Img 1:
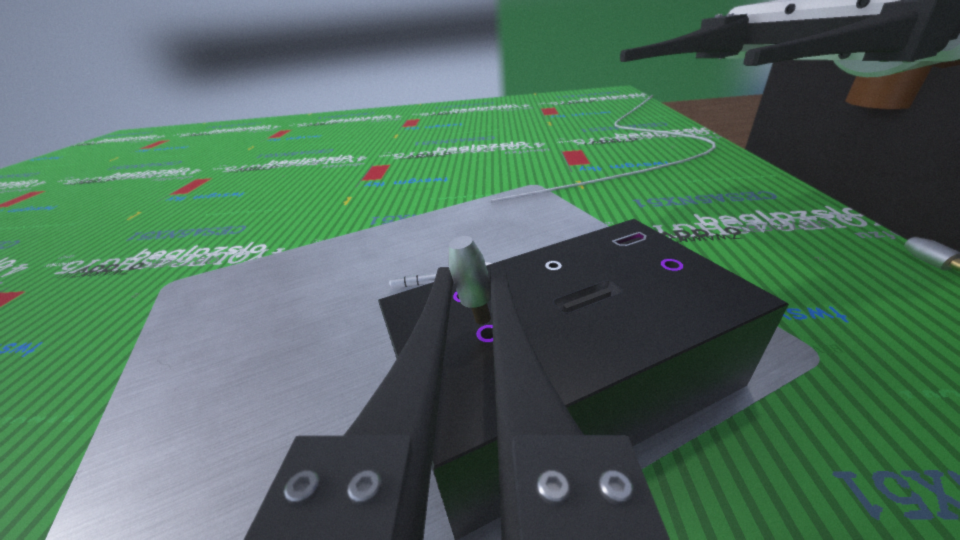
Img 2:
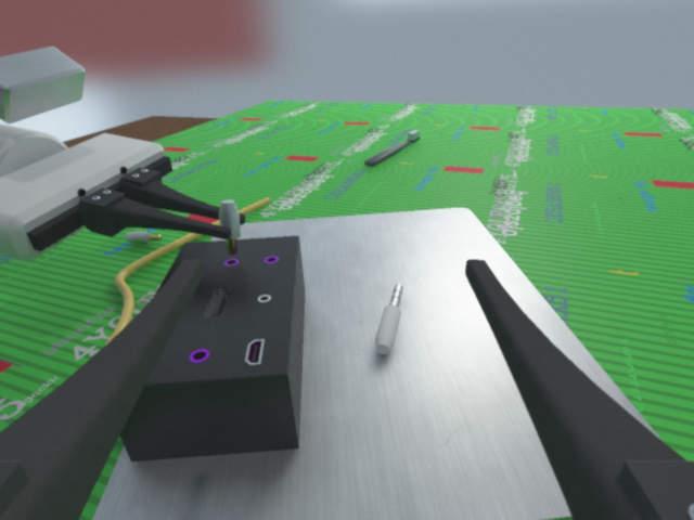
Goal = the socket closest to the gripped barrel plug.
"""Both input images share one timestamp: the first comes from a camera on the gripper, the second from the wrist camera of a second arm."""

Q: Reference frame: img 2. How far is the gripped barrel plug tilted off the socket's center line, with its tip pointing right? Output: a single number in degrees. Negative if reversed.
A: -5
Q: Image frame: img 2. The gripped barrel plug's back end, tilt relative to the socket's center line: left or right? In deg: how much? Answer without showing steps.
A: 5° right
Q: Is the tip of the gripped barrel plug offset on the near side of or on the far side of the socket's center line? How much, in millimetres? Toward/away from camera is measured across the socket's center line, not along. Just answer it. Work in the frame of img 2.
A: 0.3 mm to the far side
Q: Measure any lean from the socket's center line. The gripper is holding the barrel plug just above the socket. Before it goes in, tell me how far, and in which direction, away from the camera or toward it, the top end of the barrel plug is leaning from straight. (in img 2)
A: 6 degrees, away from the camera
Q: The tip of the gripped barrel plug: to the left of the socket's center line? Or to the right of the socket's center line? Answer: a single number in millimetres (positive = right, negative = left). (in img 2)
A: 1.7
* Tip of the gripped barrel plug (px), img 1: (483, 320)
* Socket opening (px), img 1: (488, 333)
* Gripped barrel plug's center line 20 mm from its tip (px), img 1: (470, 274)
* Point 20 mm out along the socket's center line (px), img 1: (483, 288)
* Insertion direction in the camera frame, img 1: [0.09, 0.82, 0.57]
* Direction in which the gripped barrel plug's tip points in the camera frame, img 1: [0.22, 0.80, 0.56]
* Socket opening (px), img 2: (231, 262)
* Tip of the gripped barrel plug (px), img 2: (232, 254)
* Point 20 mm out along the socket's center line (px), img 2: (225, 232)
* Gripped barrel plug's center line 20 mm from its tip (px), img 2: (229, 221)
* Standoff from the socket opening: 5.1 mm
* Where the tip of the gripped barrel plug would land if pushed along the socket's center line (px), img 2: (234, 261)
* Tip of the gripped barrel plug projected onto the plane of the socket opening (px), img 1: (484, 331)
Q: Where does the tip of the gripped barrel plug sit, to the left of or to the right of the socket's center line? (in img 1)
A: Left
